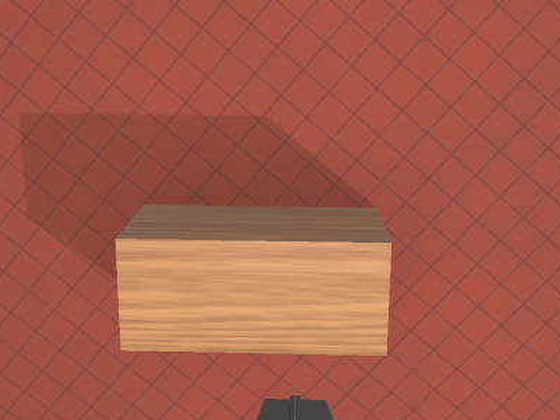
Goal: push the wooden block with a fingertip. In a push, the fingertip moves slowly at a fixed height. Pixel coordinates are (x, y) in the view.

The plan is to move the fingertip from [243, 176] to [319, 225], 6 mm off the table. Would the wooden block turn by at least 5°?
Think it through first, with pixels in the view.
In the view, it goes mostly right.
The center of mass is at [256, 274]. Projected to the push's height, it's at [258, 260].
The push's line passes above the center of mass.
Pushing right, above the center of mass, turns it clockwise.
Answer: Yes
